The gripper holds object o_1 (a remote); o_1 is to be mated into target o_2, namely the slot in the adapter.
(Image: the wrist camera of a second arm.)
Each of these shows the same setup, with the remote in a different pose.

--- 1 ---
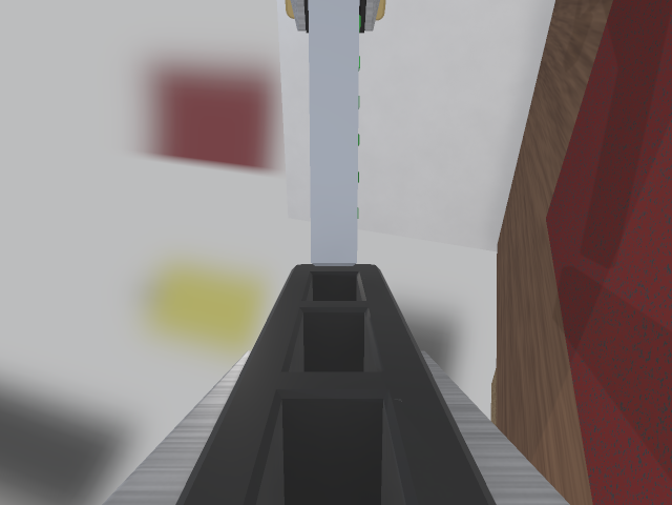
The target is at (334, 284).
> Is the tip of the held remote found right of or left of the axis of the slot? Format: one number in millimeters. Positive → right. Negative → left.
0.0
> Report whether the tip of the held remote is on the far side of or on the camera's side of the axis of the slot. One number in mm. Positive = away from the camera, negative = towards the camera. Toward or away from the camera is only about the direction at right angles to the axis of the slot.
0.0
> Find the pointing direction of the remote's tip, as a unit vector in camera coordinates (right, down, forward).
[0.00, 0.99, 0.17]

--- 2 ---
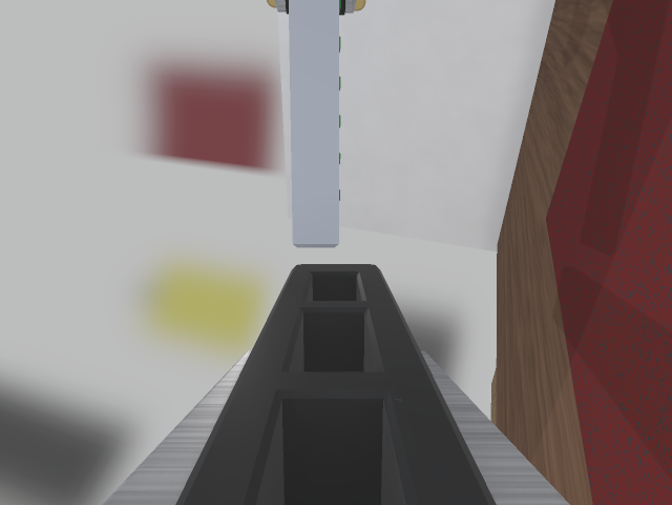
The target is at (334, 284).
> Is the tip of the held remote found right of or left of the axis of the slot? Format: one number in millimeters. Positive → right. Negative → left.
-6.6
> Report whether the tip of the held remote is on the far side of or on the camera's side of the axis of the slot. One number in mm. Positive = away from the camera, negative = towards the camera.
0.7
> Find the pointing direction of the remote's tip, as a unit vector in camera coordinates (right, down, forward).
[0.00, 0.99, 0.17]

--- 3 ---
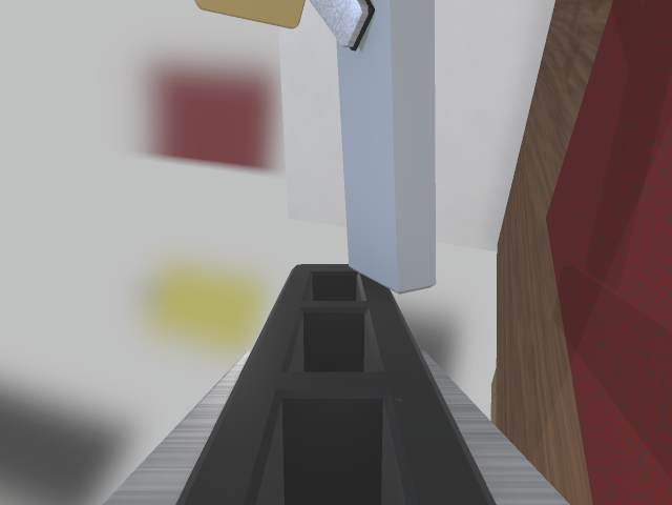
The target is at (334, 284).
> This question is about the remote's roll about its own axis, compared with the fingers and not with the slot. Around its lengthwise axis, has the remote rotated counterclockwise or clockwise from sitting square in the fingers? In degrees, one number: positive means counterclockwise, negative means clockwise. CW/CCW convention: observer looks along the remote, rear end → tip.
-7
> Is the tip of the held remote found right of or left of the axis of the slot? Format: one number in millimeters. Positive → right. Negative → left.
20.3
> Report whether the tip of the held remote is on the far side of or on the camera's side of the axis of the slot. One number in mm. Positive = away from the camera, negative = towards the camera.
1.4
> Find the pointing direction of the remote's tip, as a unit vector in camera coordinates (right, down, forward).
[0.06, 0.97, 0.24]

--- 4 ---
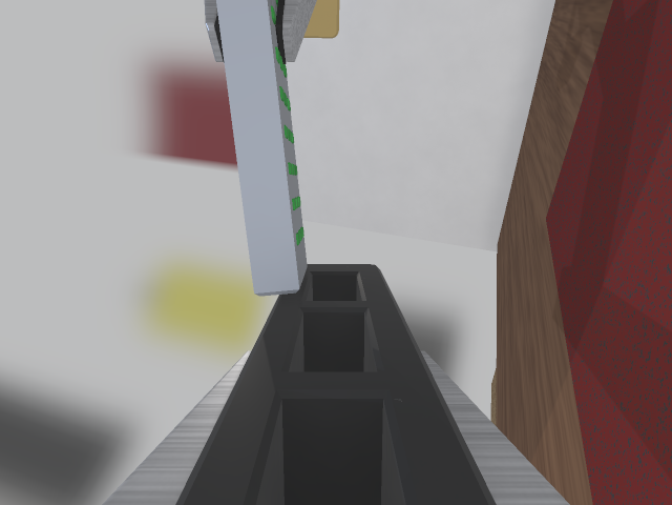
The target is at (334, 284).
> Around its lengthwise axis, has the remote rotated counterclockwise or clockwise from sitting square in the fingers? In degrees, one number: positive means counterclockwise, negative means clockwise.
0
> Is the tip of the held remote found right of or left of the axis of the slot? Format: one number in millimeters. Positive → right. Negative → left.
-18.8
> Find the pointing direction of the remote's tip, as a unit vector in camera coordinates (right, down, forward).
[0.09, 0.98, 0.17]

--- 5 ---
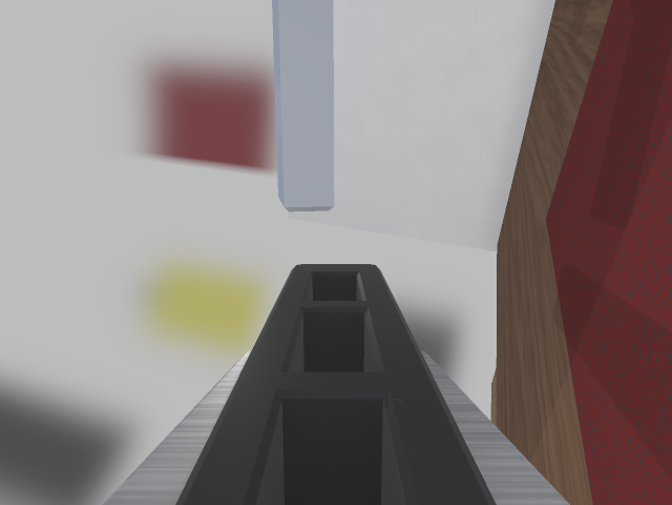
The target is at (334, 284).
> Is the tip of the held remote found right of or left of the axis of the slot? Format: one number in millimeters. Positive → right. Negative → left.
-11.1
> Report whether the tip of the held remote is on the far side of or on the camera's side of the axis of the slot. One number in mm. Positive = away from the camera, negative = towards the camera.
-7.9
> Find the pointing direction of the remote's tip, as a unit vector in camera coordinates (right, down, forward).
[0.00, 0.98, 0.22]

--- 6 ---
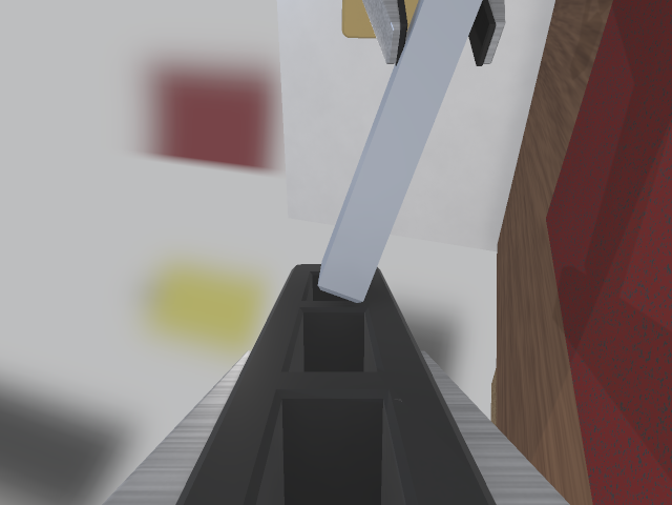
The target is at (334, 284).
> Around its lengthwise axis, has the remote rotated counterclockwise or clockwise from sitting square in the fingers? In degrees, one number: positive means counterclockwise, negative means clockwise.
0
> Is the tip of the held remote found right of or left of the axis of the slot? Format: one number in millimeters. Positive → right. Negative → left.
1.6
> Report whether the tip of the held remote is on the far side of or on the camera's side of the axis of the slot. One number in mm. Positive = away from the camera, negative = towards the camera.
-8.5
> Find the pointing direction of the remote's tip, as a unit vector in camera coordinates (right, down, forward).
[-0.35, 0.92, 0.17]
